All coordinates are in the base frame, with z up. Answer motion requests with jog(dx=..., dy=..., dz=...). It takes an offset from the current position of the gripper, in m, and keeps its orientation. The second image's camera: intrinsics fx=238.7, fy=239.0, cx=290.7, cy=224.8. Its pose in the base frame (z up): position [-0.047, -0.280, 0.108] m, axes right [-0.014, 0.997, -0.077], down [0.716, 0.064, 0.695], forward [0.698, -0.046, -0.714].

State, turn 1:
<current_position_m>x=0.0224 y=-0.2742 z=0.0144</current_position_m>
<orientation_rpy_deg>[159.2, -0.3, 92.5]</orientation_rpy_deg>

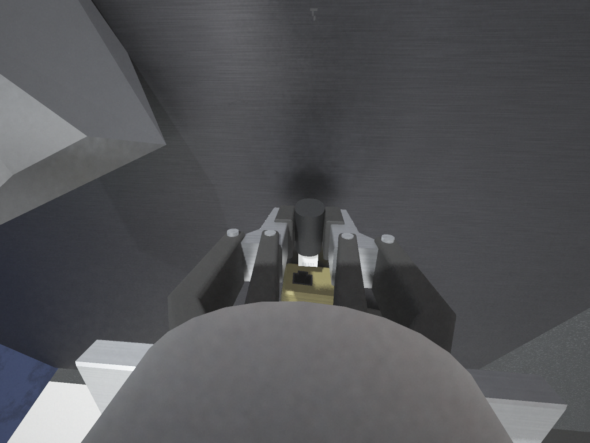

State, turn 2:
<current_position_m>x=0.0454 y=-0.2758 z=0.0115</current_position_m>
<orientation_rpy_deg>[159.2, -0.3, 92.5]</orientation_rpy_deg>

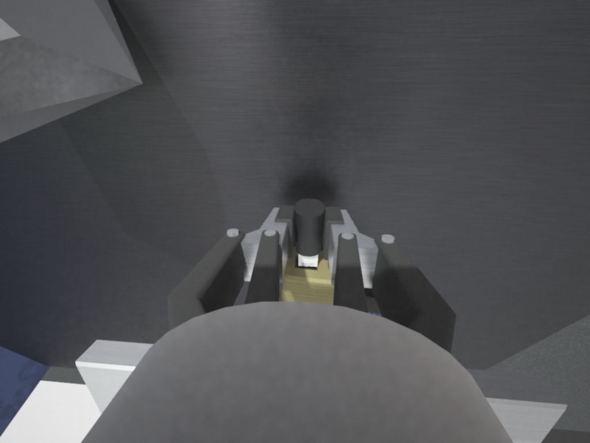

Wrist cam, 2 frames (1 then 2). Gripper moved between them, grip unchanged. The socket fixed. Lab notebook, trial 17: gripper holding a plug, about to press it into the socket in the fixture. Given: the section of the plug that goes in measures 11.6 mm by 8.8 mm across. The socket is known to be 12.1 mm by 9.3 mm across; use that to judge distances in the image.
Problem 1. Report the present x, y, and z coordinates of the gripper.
x=0.0454 y=-0.2758 z=0.0115
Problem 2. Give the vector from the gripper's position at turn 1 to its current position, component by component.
x=0.0230 y=-0.0016 z=-0.0029
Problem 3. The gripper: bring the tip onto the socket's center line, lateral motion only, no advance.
jog(dx=-0.0001, dy=-0.0007, dz=-0.0004)
